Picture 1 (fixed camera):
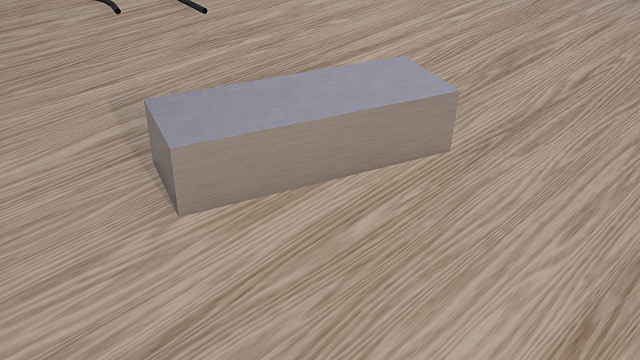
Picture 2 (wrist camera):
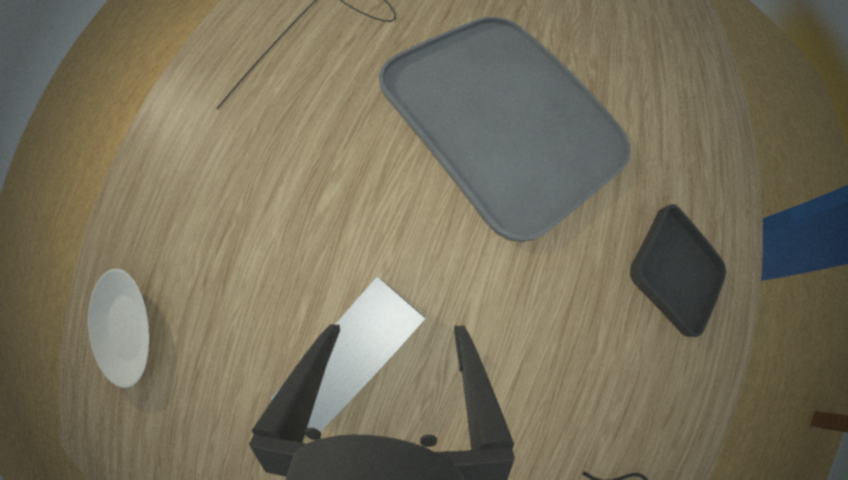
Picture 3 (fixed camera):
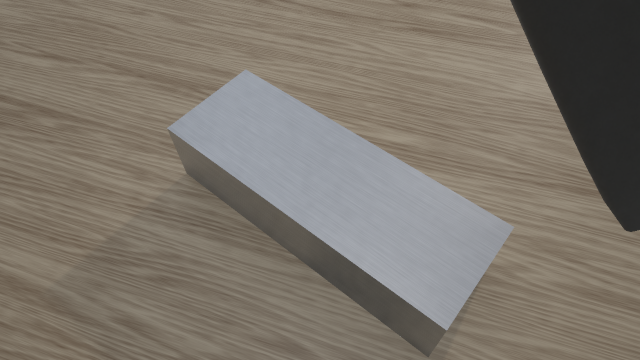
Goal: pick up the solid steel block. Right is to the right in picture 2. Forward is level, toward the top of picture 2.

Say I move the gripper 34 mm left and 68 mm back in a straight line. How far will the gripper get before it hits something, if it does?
All the way
